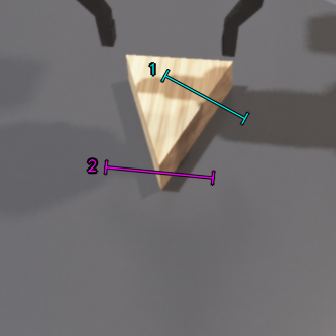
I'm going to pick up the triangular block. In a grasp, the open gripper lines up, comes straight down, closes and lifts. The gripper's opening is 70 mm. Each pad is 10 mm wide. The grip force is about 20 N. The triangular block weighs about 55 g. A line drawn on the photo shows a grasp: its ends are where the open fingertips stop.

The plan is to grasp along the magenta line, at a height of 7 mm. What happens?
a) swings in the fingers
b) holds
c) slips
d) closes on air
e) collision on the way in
b
